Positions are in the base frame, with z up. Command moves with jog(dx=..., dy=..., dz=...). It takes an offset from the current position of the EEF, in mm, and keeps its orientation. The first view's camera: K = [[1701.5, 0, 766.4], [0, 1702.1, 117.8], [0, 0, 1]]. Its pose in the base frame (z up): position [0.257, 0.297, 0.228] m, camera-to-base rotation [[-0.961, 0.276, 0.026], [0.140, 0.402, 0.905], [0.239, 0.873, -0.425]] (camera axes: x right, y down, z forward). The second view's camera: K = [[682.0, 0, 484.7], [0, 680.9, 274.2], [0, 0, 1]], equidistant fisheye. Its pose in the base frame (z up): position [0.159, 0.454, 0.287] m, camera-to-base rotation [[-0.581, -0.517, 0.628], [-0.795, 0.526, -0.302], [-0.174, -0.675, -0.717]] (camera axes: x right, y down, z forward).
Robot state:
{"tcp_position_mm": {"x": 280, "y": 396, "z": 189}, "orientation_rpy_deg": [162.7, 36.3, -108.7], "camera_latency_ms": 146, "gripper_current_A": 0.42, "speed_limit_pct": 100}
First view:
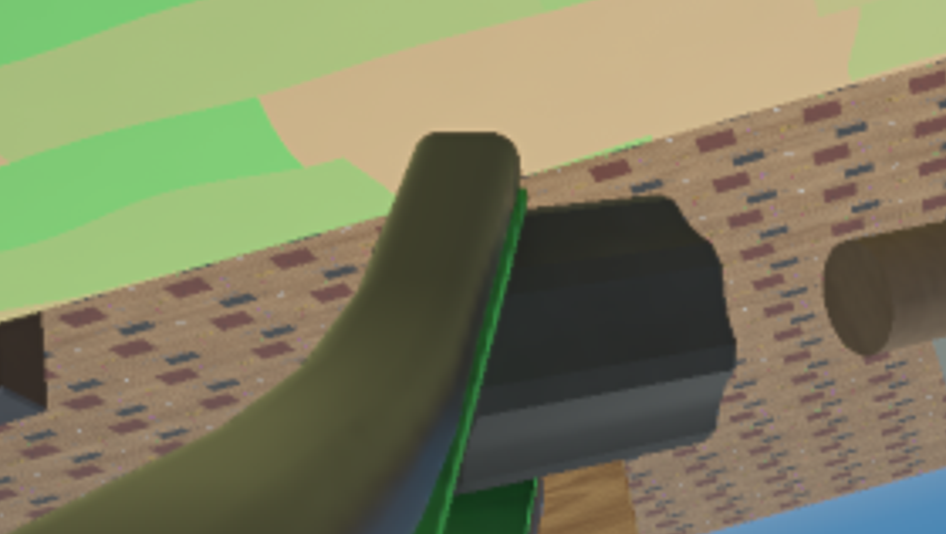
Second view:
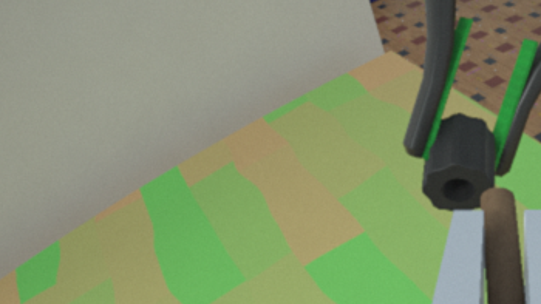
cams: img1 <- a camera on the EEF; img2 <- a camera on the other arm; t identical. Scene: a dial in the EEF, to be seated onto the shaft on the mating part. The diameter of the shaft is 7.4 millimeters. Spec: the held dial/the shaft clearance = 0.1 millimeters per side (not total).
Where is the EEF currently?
{"x": 280, "y": 396, "z": 189}

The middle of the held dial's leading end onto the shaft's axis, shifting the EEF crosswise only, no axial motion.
jog(dx=-6, dy=-7, dz=4)
